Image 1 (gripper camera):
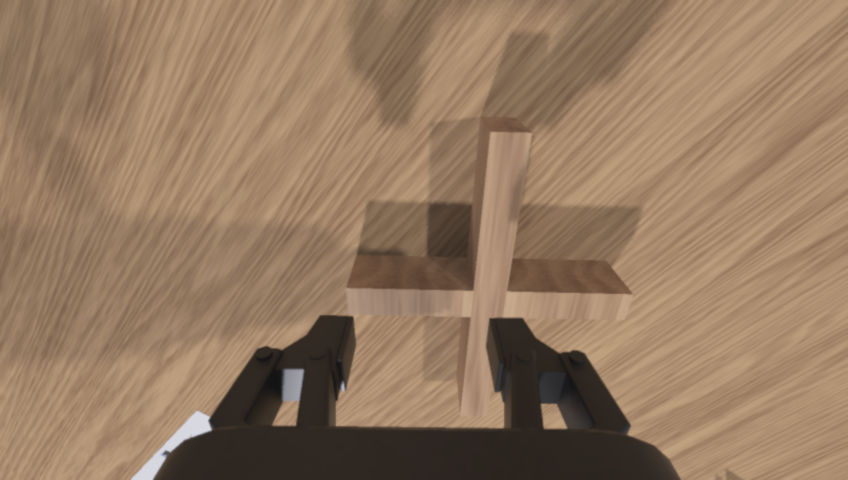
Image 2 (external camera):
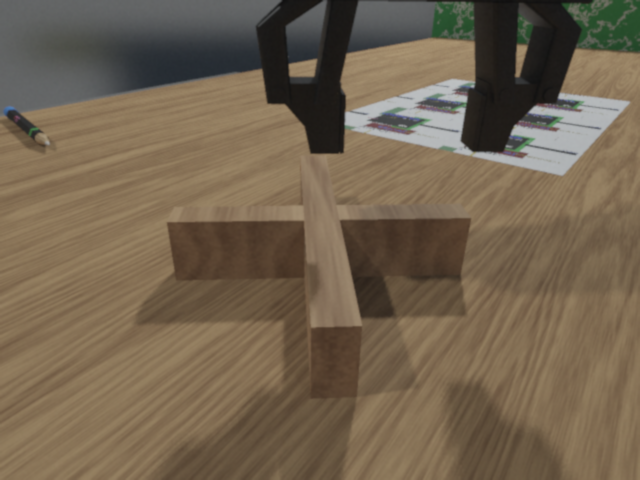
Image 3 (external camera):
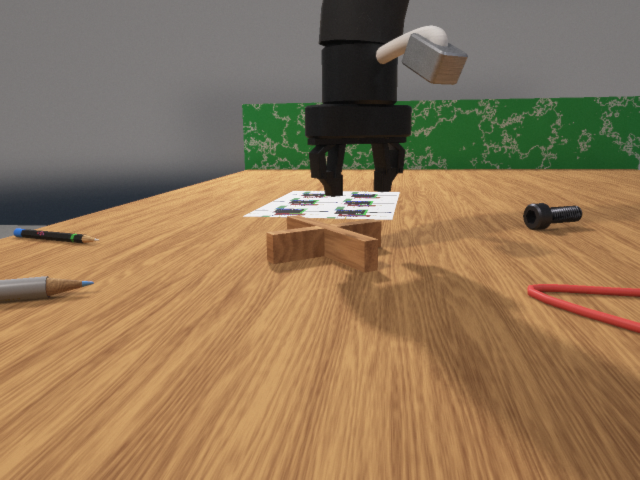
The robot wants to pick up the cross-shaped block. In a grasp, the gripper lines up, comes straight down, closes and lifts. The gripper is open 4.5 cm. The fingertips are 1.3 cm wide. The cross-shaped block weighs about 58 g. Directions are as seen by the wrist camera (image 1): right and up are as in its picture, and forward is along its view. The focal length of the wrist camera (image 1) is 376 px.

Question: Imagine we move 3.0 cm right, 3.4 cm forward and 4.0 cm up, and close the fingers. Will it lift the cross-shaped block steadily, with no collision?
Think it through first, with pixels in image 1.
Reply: Open fingertips: (439, 219) and (543, 220)
Their height above the table: 1.0 cm
Way in: clear.
The fingers overlap it by 1.7 cm from their tips.
Width at the pads: 1.3 cm
Once gripped, the pads press on it head-on.
Weight: about 58 g
Center of mass: (484, 286), 3.2 cm horizontally from the middle of where it's gripped
The pads can hold that.
Answer: Yes.
